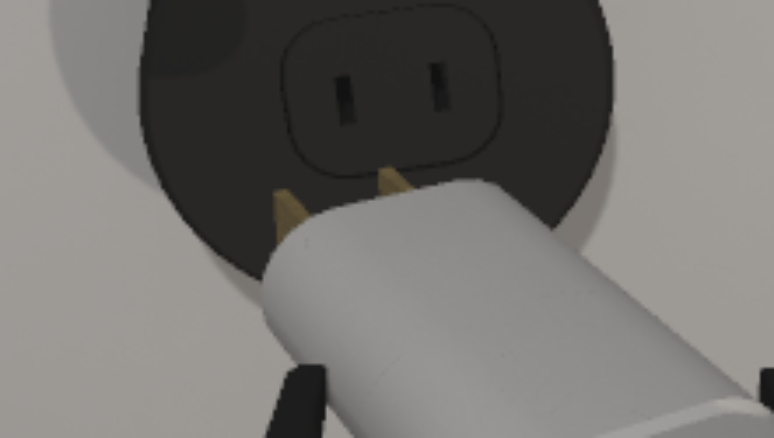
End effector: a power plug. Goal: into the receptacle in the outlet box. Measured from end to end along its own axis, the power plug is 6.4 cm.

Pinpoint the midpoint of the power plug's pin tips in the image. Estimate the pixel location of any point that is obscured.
x=332, y=202
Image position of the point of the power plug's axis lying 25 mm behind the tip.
x=430, y=301
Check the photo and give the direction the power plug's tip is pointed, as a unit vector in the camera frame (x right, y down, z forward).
[-0.46, -0.42, 0.78]
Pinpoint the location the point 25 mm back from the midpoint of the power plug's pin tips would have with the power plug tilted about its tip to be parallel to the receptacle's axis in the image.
x=344, y=315
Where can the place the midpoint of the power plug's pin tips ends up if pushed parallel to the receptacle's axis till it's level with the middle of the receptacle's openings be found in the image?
x=321, y=89
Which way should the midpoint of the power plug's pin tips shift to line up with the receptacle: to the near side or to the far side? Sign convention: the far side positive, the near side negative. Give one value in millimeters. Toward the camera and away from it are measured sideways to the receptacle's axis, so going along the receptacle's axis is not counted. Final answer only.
2.1
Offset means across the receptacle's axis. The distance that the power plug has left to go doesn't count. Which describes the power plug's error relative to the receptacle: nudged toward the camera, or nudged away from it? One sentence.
It's nudged toward the camera.
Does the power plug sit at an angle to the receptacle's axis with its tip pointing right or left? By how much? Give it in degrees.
Left, 20°
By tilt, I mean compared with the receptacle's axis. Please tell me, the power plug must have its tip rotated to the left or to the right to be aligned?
To the right.
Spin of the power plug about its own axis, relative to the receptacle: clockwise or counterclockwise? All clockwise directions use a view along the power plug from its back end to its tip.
Clockwise
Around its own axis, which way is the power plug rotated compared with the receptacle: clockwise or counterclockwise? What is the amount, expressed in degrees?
Clockwise, 6°
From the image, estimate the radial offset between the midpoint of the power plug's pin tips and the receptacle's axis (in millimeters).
9.5 mm
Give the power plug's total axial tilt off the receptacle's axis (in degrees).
20°
